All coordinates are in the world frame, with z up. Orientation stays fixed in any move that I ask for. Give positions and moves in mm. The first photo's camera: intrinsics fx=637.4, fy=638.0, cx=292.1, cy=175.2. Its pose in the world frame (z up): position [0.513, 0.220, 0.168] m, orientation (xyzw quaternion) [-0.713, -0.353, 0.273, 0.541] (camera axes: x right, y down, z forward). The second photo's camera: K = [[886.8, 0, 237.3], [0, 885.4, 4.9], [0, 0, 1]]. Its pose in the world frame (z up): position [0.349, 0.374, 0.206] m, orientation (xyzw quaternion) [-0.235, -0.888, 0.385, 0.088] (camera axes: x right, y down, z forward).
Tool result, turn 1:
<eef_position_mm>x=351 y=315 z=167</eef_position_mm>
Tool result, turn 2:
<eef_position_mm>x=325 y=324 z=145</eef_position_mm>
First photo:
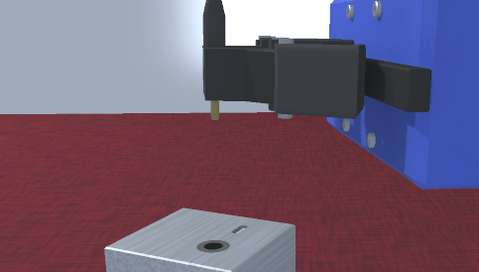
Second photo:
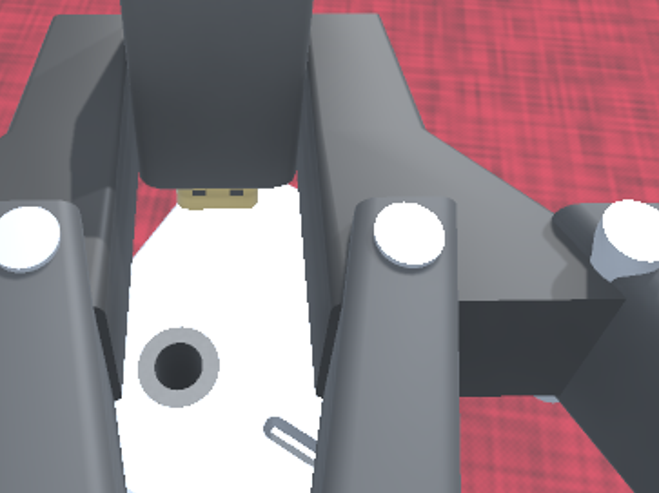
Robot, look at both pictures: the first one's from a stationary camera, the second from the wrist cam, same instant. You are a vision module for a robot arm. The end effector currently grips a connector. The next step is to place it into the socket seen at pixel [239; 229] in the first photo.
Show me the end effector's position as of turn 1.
x=351 y=315 z=167
